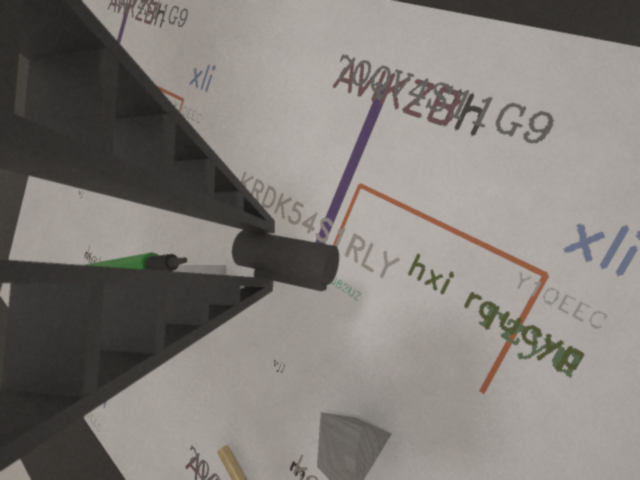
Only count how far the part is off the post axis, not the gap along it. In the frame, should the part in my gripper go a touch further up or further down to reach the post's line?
down

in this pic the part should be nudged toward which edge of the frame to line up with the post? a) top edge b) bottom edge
b

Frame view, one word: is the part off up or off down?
up

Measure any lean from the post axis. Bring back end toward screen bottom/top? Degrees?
Toward screen top, 17°

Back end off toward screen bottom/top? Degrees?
Toward screen bottom, 17°

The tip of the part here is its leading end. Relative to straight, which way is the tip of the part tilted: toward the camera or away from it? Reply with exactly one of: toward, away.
toward

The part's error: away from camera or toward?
Away from the camera.

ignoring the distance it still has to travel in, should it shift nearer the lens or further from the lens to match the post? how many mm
nearer the lens, 3 mm
